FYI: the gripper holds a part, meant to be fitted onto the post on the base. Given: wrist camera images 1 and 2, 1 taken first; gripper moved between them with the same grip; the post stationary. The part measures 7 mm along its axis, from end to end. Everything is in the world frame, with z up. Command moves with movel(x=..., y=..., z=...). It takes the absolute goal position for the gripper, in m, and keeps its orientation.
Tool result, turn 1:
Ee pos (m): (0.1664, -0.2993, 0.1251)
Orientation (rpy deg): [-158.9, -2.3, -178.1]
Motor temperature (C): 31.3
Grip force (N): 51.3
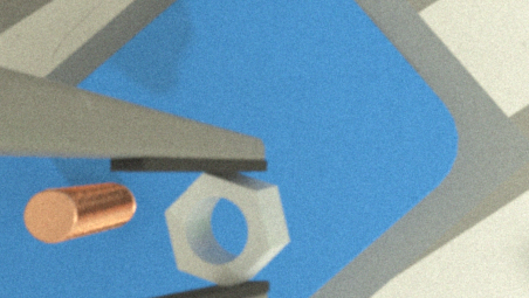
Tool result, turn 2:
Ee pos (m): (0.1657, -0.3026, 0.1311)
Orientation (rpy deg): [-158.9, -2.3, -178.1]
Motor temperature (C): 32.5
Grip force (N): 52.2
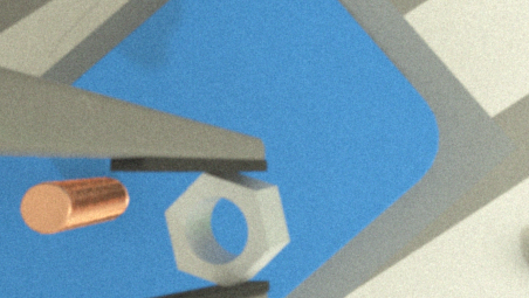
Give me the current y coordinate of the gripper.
-0.3026

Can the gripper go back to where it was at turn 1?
movel(x=0.1664, y=-0.2993, z=0.1251)
